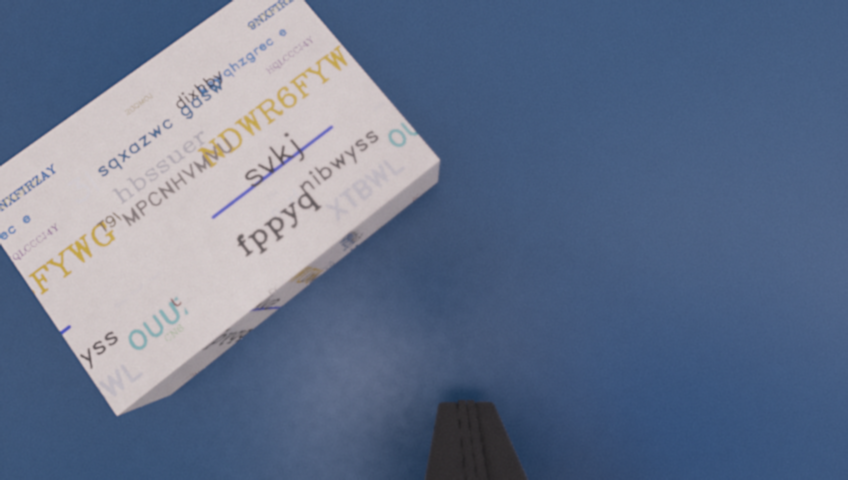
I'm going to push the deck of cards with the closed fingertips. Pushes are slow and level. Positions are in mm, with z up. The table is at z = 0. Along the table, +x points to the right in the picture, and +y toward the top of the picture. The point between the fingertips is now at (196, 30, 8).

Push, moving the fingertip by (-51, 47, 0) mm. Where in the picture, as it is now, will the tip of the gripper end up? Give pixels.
(279, 234)

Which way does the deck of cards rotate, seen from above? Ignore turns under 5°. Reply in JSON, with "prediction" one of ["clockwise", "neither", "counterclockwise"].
{"prediction": "neither"}

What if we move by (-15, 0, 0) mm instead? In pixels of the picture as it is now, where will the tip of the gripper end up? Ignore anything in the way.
(406, 415)
